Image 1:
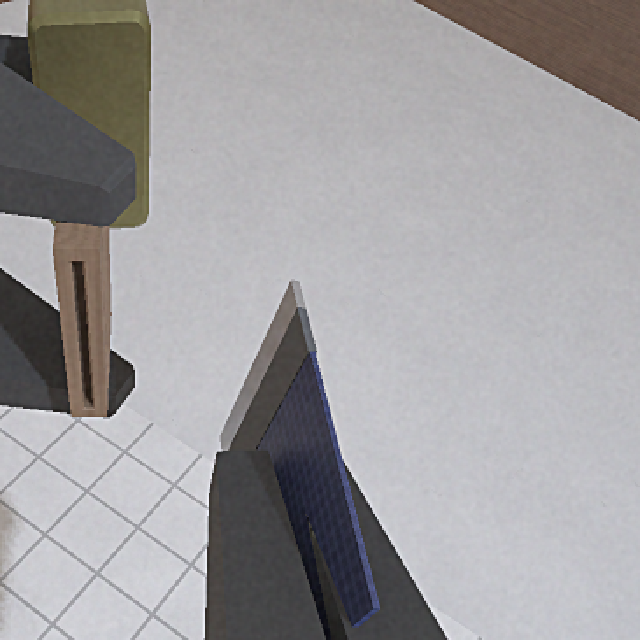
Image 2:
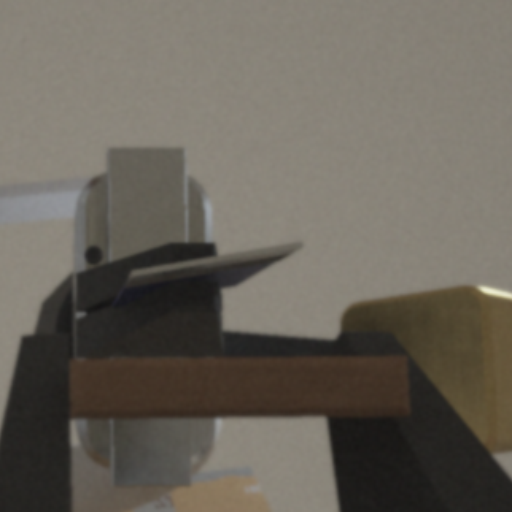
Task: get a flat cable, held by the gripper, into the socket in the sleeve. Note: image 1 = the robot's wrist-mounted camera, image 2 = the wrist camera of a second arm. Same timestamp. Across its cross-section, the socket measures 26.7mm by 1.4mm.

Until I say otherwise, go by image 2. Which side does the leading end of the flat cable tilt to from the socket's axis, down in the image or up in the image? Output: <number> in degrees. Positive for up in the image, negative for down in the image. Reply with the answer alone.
-3

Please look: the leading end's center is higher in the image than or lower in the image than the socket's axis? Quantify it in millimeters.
21.1 mm higher

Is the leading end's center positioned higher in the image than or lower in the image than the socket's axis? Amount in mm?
21.1 mm higher

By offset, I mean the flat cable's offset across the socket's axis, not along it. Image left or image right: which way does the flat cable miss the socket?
Image right

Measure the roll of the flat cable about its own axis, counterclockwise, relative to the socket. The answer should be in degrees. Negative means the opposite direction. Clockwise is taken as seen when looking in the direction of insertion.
-10

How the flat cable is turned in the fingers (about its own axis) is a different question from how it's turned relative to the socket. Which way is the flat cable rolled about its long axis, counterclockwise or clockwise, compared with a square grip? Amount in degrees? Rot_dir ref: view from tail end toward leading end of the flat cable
10° clockwise

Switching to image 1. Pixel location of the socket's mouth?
x=83, y=345

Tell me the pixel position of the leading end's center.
x=254, y=369

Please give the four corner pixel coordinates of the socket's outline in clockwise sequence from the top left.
x=71, y=263, x=82, y=263, x=93, y=408, x=84, y=408

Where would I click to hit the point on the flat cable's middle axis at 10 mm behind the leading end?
x=266, y=436

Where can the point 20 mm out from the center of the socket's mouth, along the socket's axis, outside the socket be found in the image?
x=74, y=465

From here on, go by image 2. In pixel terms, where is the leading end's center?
x=218, y=258

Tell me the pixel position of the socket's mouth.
x=188, y=396

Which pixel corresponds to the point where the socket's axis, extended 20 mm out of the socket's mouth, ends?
x=163, y=401

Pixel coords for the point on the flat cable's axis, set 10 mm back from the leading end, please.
x=202, y=271

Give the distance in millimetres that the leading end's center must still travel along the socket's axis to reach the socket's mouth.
10.9 mm

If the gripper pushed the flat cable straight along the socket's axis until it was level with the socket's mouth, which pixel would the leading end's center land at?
x=238, y=237

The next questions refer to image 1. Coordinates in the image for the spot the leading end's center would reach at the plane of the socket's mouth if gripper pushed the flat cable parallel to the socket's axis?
x=246, y=305

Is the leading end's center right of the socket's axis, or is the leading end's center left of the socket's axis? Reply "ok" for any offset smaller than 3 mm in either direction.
Right

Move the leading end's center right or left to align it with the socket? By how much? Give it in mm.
21.4 mm left
